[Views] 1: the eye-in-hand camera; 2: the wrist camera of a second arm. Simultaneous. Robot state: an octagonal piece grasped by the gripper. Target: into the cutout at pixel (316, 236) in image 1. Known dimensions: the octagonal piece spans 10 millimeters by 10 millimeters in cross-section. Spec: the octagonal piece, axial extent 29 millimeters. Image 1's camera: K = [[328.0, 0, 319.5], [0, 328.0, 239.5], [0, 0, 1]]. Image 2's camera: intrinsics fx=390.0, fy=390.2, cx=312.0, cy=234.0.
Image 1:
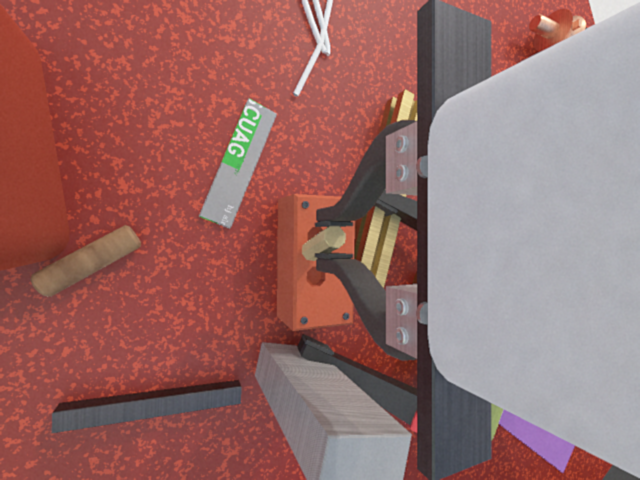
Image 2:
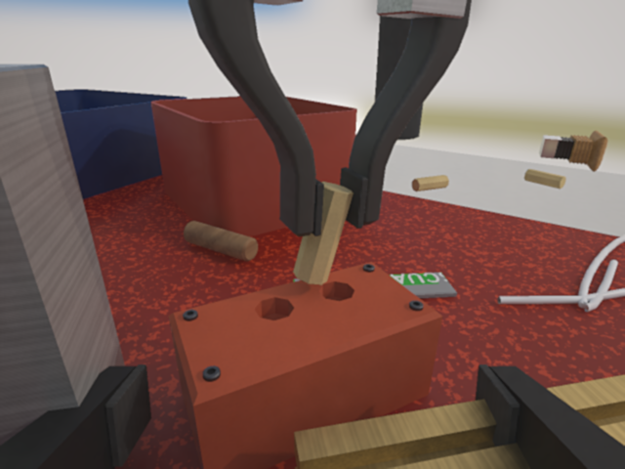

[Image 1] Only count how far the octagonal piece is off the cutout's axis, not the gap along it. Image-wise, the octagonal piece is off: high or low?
Low
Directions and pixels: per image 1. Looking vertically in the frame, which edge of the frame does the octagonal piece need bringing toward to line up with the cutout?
The top edge
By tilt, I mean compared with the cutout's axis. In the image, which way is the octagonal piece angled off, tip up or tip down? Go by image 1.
Tip down
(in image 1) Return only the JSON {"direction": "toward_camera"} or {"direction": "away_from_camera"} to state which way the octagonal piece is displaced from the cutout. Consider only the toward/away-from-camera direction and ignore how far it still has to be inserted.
{"direction": "toward_camera"}
